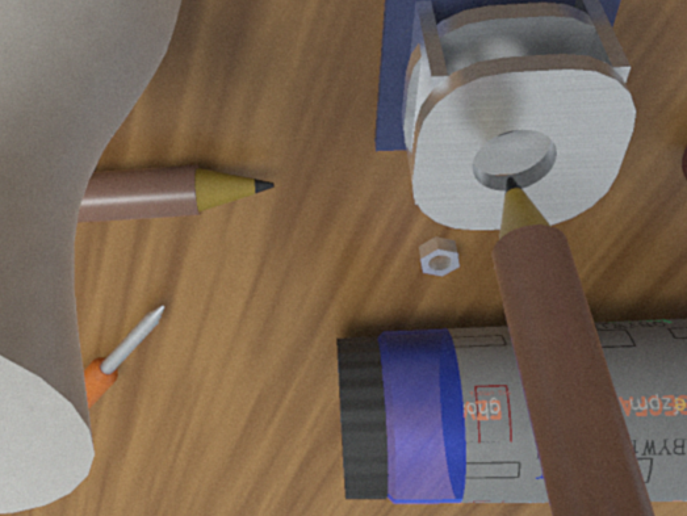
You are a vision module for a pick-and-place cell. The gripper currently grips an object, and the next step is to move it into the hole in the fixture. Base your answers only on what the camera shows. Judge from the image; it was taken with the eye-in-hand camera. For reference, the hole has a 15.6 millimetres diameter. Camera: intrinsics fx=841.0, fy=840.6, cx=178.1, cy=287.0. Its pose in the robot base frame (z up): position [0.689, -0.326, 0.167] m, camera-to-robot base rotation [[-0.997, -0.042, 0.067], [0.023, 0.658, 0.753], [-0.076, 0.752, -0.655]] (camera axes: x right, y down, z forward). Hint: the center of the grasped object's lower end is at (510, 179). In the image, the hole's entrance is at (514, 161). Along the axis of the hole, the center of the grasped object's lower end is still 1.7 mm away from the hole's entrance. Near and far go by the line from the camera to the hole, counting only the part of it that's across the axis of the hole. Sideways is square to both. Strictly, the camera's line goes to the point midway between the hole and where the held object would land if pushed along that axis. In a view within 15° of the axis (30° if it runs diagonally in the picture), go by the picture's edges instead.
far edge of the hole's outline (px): (521, 188)
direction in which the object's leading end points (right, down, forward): [0.08, -0.75, 0.65]
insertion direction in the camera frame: [0.08, -0.75, 0.65]
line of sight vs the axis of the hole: 43°
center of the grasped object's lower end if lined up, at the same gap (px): (515, 167)
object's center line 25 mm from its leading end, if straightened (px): (535, 273)
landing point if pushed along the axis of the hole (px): (508, 173)
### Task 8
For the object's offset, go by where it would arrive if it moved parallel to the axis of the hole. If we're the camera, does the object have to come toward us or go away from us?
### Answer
toward us
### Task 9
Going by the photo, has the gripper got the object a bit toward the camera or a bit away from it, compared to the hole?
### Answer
A bit away from the camera, 2.7 mm.
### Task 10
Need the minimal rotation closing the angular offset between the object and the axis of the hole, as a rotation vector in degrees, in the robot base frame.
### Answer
[0, 0, 0]
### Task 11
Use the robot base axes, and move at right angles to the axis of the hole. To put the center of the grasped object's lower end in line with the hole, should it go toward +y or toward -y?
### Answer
-y
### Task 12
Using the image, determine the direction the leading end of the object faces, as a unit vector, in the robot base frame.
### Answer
[0.00, 0.00, -1.00]
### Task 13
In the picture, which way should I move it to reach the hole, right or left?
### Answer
right
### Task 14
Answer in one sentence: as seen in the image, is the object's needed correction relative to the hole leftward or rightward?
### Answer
Its needed correction is rightward.
